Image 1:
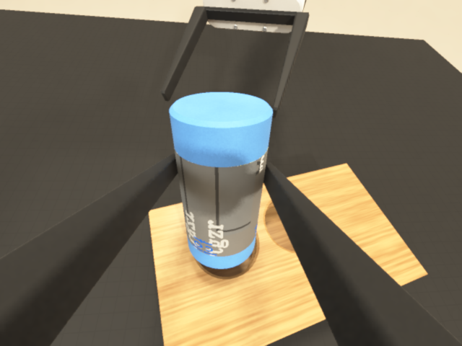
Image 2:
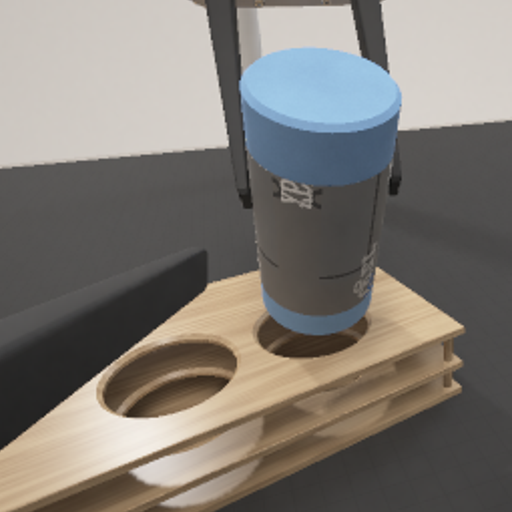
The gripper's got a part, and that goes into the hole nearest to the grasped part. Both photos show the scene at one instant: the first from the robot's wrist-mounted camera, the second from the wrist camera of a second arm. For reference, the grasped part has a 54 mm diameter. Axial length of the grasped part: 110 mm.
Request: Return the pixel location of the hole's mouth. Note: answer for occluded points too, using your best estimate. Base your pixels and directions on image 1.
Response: (225, 241)
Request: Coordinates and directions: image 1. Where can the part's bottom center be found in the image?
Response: (221, 239)
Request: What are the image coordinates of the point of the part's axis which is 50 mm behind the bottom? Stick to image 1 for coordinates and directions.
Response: (221, 192)
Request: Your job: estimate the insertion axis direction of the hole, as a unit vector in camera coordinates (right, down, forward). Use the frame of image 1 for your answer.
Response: [-0.09, 0.55, 0.83]
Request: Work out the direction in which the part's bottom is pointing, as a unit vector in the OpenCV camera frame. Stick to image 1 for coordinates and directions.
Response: [-0.02, 0.83, 0.56]
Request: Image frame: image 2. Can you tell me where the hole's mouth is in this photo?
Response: (312, 323)
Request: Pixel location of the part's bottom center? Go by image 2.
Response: (317, 293)
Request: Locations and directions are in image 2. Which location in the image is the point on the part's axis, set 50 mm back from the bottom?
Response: (319, 218)
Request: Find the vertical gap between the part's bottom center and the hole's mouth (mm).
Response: 15.4 mm
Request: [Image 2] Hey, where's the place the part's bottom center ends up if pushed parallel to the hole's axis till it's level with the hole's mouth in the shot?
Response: (320, 319)
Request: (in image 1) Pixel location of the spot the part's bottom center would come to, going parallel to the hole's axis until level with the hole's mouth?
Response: (220, 244)
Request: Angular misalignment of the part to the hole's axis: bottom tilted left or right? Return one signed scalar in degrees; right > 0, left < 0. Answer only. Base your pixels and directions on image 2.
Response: -5.0
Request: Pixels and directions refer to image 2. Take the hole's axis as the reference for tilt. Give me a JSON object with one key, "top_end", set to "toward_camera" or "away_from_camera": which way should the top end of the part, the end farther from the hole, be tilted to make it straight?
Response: {"top_end": "away_from_camera"}
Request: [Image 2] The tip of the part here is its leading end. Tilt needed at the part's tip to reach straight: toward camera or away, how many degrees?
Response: Toward, 22.0°
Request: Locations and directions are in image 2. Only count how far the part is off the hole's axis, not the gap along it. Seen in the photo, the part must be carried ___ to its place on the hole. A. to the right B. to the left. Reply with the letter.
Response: B
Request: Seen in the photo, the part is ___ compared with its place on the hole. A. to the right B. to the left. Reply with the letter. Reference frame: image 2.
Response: A
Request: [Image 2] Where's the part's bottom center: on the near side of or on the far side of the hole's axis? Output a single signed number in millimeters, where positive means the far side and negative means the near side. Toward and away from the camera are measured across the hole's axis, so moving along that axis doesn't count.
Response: 2.7
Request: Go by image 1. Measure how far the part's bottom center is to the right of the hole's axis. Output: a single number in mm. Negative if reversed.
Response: -3.9
